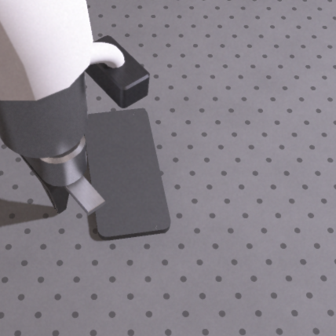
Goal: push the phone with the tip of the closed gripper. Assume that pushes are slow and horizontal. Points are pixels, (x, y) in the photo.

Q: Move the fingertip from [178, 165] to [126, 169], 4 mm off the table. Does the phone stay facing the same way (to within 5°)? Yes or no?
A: Yes
